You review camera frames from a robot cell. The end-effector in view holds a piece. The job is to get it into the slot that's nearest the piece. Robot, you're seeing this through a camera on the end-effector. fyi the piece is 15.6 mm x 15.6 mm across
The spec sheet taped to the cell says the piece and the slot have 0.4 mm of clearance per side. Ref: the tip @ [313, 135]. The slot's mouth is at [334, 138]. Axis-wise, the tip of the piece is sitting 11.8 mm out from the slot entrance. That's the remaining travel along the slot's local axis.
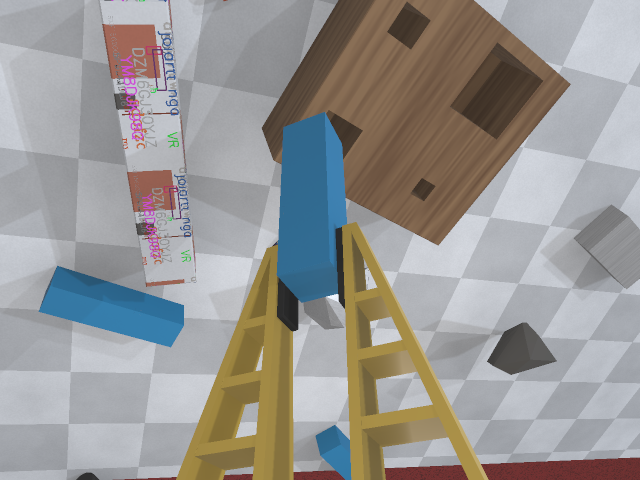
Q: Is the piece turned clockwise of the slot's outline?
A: Yes.
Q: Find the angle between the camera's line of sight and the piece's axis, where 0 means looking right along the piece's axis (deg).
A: 40°
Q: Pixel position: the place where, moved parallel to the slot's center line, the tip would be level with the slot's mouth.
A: [306, 124]
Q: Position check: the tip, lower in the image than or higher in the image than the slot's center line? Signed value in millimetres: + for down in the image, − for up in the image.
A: -6.6
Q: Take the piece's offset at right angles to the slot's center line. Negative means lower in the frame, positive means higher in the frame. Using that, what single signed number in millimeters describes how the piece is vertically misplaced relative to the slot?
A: +6.6 mm
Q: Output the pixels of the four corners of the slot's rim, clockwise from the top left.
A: [328, 109], [363, 130], [339, 165], [304, 146]
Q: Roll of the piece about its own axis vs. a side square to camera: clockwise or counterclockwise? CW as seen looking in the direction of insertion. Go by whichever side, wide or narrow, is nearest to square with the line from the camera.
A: counterclockwise
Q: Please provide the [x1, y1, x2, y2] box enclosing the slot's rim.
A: [304, 109, 363, 165]
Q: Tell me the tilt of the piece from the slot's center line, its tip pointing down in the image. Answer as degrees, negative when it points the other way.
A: -18
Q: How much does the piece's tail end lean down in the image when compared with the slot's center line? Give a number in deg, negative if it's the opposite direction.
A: 18
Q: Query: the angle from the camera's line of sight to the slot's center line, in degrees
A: 26°
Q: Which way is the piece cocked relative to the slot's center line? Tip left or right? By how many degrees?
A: right, 11°
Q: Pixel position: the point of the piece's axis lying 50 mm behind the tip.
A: [314, 247]
